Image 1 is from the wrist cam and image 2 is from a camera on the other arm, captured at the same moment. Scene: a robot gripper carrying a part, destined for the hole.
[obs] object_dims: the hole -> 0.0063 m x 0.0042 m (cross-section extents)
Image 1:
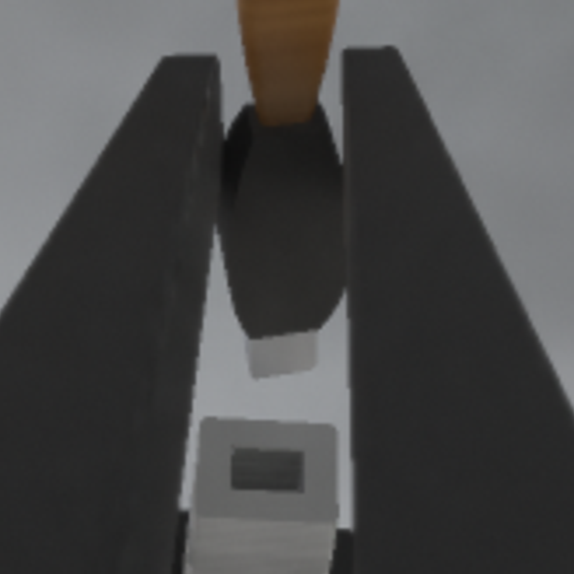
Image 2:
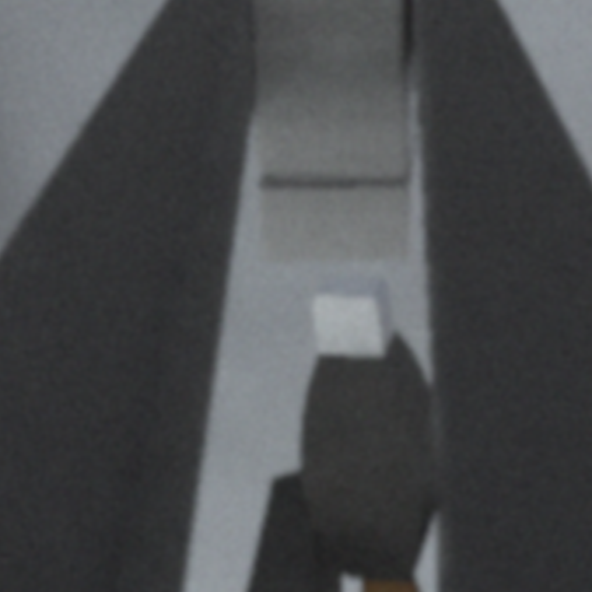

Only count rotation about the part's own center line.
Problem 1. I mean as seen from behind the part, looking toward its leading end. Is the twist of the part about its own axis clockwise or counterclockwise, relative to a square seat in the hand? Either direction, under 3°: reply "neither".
counterclockwise

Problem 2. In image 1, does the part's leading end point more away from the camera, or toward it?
away

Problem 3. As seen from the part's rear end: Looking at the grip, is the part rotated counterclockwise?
yes
